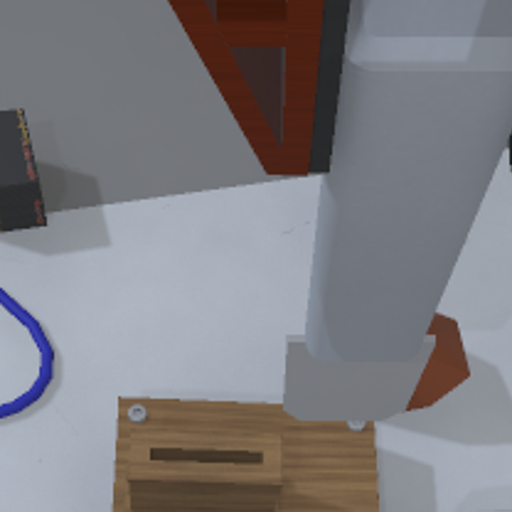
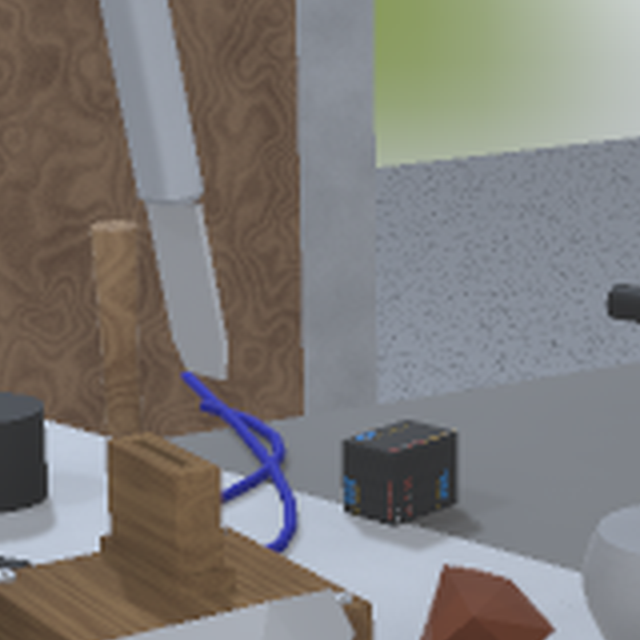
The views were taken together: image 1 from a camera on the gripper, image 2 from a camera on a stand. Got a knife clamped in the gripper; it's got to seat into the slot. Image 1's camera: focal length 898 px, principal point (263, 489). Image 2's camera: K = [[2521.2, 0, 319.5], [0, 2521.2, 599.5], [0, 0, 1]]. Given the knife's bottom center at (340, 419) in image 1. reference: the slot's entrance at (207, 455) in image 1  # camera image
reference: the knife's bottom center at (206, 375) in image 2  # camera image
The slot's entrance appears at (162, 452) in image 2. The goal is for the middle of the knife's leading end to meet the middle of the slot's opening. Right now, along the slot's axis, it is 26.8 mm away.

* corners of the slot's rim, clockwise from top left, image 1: (150, 447), (262, 451), (263, 464), (150, 460)
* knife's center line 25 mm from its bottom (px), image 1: (351, 376)
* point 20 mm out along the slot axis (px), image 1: (211, 420)
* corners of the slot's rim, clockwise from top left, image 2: (131, 441), (142, 438), (194, 464), (182, 467)
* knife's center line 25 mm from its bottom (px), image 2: (186, 274)
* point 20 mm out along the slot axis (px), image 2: (158, 376)
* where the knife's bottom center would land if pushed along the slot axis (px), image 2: (209, 481)
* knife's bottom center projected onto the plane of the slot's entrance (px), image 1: (320, 466)
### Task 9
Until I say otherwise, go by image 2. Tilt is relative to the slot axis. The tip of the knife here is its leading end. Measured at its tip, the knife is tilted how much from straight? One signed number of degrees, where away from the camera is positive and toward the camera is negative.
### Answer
-2°
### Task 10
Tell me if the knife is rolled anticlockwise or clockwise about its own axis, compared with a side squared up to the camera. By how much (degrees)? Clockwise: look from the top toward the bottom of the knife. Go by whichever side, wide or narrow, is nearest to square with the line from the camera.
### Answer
27° anticlockwise
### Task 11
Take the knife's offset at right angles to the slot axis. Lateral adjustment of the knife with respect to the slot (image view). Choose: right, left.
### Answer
Left
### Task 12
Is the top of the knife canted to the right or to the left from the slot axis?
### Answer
left
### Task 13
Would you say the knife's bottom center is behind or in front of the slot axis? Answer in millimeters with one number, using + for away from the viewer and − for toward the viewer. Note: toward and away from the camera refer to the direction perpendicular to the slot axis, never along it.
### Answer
-25.1
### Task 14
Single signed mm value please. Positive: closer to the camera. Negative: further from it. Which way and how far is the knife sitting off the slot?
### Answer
25.1
